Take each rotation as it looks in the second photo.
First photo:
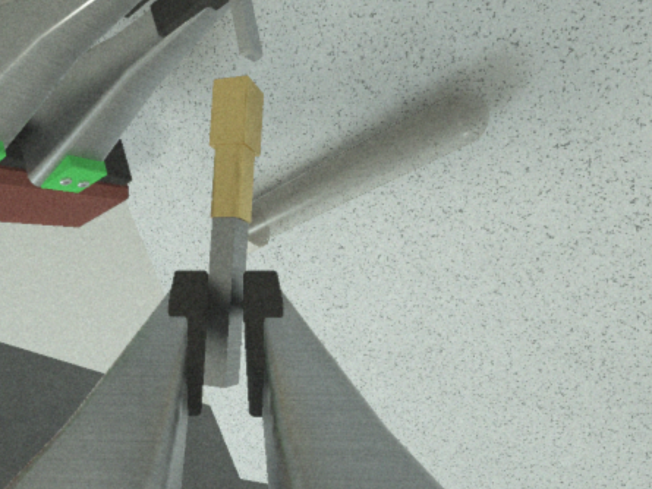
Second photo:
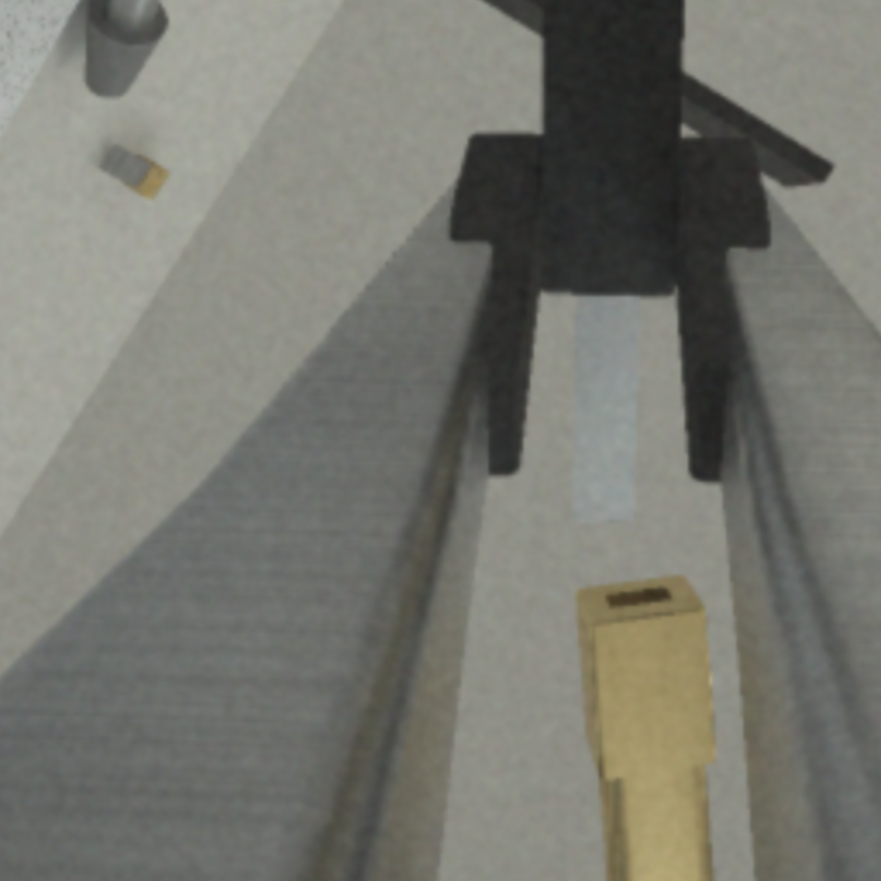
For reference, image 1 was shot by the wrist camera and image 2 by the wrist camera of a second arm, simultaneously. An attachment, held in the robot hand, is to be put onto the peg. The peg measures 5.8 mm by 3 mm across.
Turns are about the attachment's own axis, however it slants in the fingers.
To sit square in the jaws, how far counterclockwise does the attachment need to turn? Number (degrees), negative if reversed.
22
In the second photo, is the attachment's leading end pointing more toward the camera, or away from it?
Toward
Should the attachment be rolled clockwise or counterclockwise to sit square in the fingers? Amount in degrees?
Counterclockwise, 22°
